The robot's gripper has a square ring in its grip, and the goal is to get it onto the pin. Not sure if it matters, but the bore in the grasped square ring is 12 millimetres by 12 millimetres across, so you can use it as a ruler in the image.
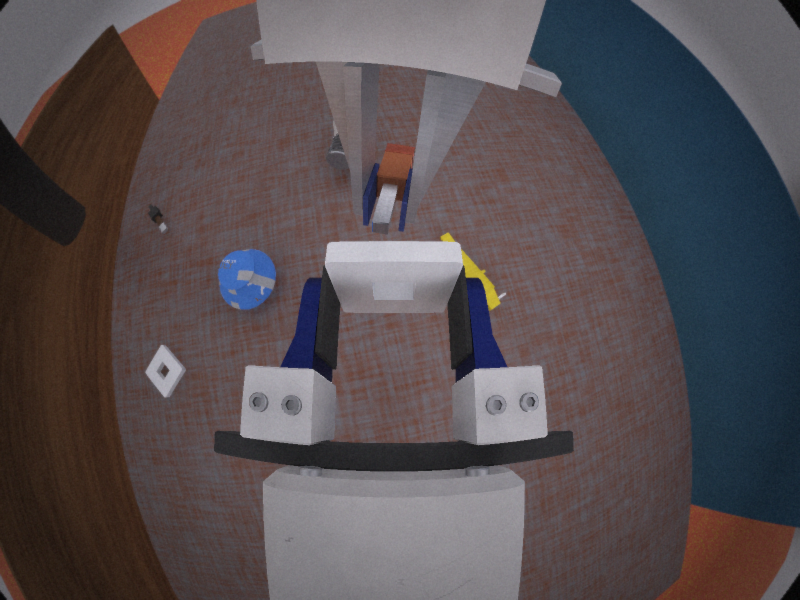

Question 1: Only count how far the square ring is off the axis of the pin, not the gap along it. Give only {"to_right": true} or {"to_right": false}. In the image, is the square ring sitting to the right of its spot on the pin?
{"to_right": true}
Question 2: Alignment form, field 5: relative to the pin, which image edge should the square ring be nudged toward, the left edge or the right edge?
Left edge
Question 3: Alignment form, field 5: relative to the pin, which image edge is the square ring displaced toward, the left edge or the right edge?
Right edge
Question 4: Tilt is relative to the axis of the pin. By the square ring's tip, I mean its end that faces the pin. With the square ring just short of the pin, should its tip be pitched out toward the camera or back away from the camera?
Back away from the camera
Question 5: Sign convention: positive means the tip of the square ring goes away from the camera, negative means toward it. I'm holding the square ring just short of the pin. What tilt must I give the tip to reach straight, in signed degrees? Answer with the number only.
5.7
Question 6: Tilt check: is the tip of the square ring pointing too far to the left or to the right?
left
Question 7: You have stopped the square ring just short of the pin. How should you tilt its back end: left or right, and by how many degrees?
Left, 10.3°
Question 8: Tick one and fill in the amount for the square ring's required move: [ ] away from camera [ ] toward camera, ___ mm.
Away from camera, 11 mm
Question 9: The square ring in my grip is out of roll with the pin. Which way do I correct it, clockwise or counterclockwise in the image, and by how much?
Clockwise, by 3.8°.
